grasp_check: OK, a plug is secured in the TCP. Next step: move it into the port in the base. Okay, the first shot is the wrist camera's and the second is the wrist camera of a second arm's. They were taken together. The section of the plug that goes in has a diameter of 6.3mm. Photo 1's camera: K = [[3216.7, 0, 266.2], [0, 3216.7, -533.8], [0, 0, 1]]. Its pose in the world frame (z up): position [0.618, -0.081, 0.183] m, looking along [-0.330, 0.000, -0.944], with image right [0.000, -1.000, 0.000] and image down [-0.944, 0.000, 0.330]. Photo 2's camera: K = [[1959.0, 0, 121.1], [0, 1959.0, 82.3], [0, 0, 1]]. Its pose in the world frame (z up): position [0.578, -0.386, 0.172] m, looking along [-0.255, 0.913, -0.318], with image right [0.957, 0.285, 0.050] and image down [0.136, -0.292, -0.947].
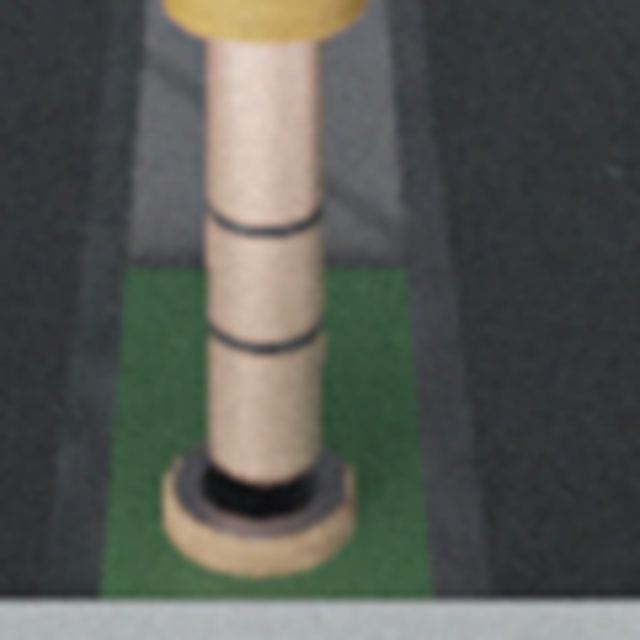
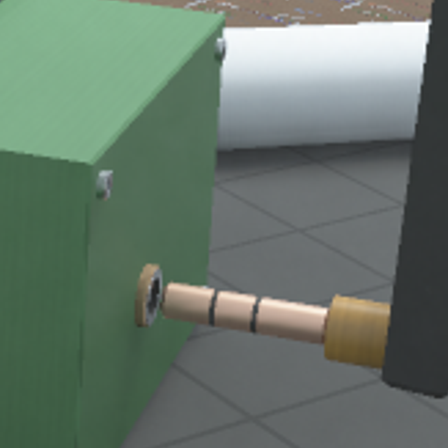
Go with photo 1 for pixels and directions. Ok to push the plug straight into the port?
Yes. It's lined up and straight, so guide it straight in.
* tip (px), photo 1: (265, 457)
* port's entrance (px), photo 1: (260, 484)
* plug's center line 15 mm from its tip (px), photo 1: (265, 232)
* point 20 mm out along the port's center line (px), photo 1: (259, 182)
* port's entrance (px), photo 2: (153, 296)
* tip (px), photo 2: (163, 299)
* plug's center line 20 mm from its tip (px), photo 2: (274, 318)
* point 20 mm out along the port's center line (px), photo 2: (264, 315)
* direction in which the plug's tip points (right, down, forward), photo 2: [-0.96, -0.13, 0.26]
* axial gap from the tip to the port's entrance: 1.8 mm
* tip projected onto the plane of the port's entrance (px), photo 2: (153, 297)
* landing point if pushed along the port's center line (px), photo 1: (265, 484)
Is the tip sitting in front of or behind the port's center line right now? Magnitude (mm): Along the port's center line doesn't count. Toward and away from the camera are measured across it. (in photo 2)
0.3 mm in front
